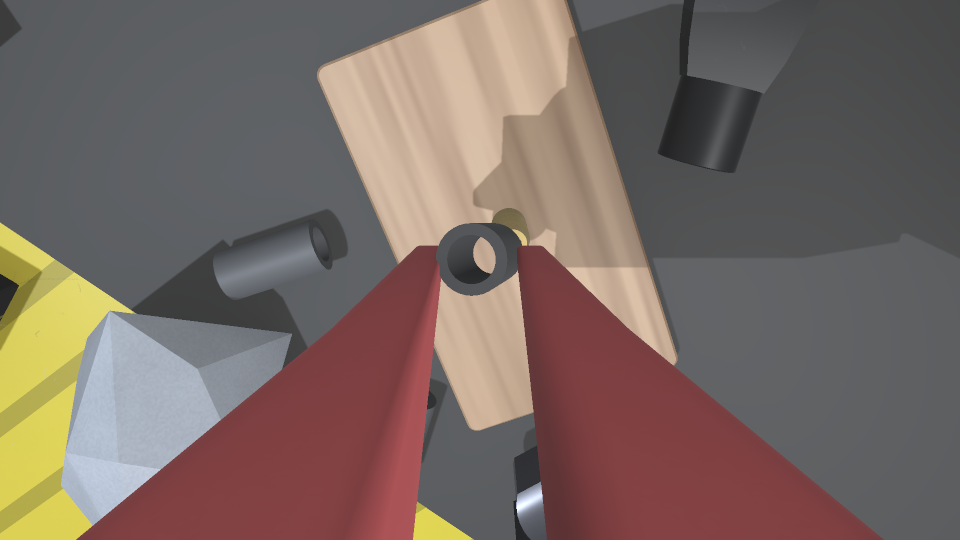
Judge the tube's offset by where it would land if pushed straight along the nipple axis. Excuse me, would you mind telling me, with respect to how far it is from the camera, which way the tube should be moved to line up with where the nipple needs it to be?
Nearer the camera
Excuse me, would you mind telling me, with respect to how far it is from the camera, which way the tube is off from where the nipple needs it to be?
Too far from the camera
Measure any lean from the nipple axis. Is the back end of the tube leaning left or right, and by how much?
Left, 8°
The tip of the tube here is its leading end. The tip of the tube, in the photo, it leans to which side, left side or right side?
right
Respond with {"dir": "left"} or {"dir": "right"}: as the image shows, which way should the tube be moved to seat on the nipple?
{"dir": "right"}
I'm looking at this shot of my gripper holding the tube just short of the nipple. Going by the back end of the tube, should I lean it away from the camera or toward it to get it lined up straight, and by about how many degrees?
Away from the camera, 15°
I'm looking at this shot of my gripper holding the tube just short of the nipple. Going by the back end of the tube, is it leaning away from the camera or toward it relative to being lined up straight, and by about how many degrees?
Toward the camera, 15°
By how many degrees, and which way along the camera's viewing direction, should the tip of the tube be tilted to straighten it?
15° toward the camera
